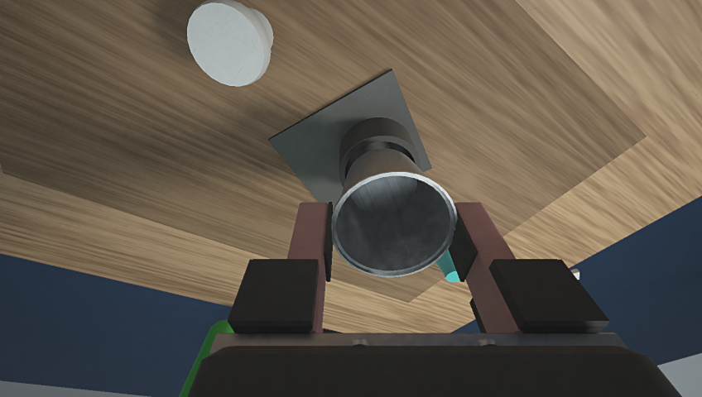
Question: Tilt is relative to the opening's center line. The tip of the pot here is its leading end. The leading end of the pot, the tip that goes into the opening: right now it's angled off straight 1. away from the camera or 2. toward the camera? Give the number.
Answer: 1
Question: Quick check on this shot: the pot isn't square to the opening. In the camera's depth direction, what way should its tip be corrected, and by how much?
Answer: Toward the camera, 12°
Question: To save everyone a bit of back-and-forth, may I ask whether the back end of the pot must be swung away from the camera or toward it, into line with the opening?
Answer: Away
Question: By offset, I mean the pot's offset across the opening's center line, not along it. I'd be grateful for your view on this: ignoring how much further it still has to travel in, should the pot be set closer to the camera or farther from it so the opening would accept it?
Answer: farther
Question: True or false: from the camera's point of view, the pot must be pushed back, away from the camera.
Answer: True
